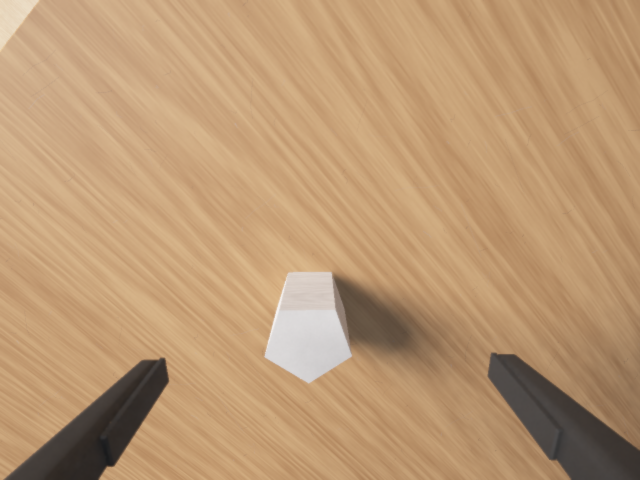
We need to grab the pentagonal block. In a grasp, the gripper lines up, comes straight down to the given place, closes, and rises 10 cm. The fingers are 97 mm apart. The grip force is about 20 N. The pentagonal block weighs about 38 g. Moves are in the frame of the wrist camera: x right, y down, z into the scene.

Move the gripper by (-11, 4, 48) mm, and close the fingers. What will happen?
It's held firmly, and lifts cleanly.
